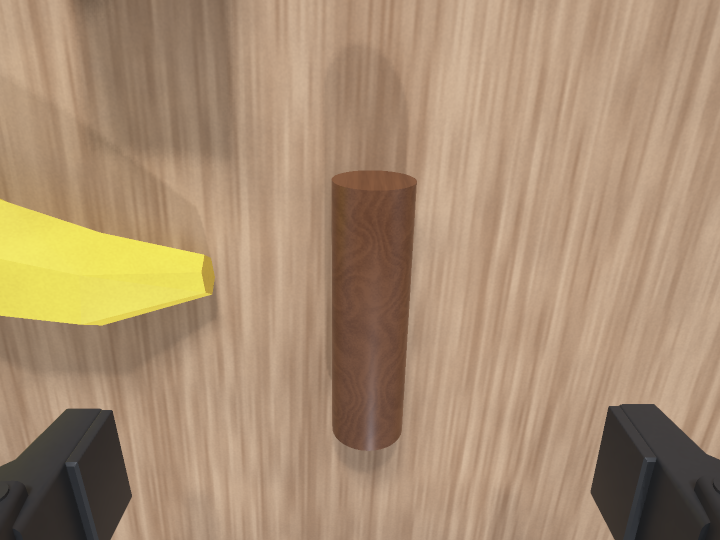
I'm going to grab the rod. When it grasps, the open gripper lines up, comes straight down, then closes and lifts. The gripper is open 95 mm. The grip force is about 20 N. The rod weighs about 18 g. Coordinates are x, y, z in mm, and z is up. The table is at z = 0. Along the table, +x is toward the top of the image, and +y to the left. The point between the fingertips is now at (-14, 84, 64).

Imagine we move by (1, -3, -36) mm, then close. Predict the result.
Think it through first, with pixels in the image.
Open fingertips: (191, 355) and (554, 352)
Their height above the table: 28 mm
Way in: clear.
Between the pads: nothing. They close 6 mm short of it.
Answer: The fingers miss it, and close on air.

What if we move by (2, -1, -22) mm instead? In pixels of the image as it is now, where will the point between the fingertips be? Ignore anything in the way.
(364, 380)

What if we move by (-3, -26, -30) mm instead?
(461, 376)
